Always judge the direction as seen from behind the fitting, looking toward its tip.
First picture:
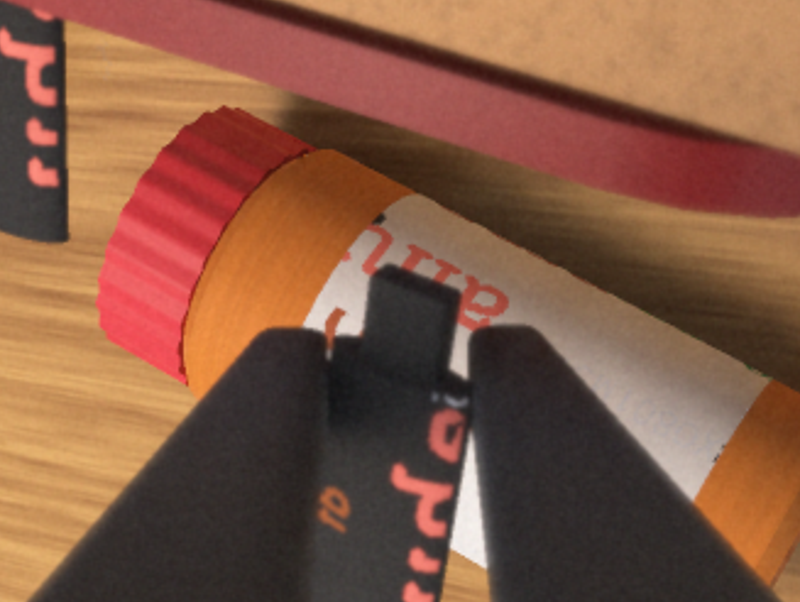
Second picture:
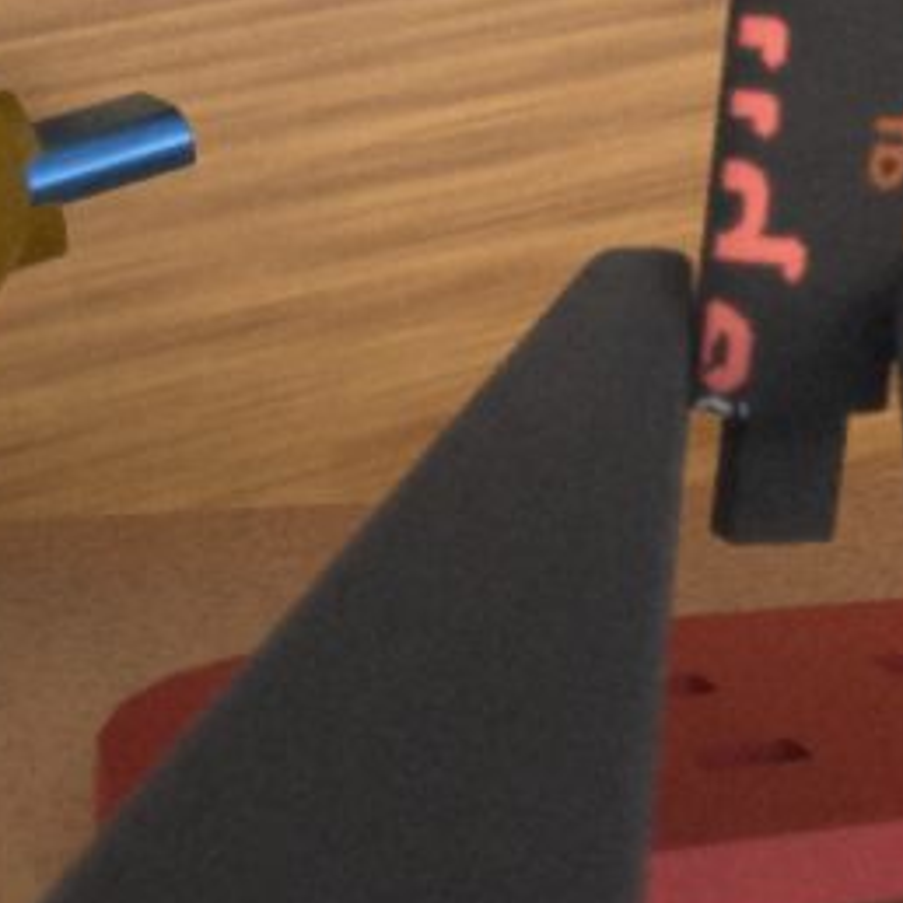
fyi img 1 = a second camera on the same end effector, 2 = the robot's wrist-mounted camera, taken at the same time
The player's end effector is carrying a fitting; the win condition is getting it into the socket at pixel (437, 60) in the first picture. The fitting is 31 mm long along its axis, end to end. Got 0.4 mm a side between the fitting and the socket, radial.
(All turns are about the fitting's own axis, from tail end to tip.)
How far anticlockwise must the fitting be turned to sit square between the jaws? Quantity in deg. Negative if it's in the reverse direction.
-30

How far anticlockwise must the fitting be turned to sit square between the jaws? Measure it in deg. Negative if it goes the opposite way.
-30
